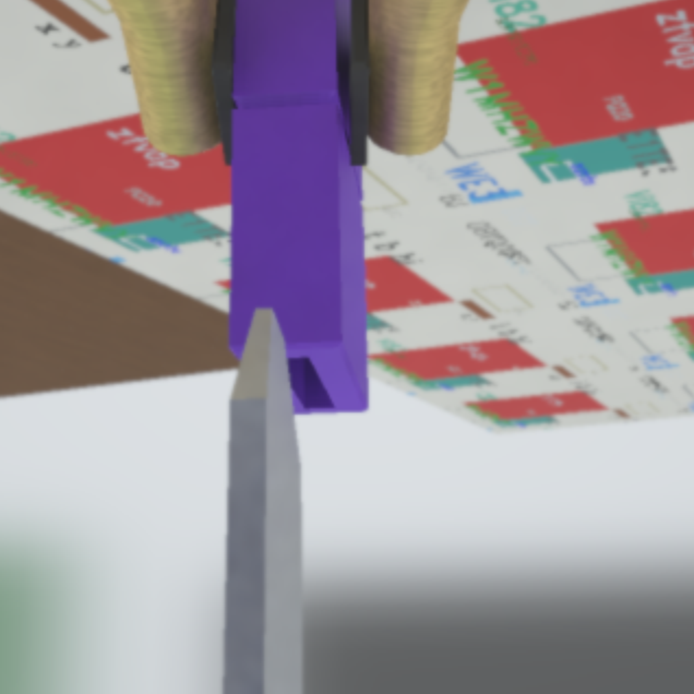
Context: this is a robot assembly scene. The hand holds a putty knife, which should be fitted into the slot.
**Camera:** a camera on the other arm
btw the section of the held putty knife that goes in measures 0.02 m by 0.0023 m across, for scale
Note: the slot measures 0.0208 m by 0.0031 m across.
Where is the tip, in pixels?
[270, 325]
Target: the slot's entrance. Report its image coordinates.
[306, 385]
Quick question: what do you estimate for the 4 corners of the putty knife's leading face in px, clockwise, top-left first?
[255, 309], [272, 308], [284, 340], [268, 340]
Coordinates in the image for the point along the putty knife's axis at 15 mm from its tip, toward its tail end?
[268, 546]
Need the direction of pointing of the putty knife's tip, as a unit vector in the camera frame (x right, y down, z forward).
[-0.02, -0.90, 0.44]
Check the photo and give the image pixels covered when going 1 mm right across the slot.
11.0
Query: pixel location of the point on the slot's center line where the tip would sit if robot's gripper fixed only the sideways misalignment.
[306, 403]
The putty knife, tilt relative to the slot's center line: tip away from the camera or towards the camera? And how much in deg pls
3° away
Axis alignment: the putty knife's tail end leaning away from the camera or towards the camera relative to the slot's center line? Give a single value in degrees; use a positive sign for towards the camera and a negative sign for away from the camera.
3
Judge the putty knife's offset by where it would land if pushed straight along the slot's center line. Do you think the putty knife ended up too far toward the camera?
Yes
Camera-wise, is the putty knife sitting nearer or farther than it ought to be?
nearer
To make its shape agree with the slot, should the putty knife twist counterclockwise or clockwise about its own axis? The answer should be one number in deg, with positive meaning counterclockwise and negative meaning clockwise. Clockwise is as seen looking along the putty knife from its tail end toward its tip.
2
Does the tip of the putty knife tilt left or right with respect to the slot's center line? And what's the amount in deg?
0°
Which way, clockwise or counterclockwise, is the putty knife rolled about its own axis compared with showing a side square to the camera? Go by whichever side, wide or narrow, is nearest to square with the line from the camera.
Counterclockwise
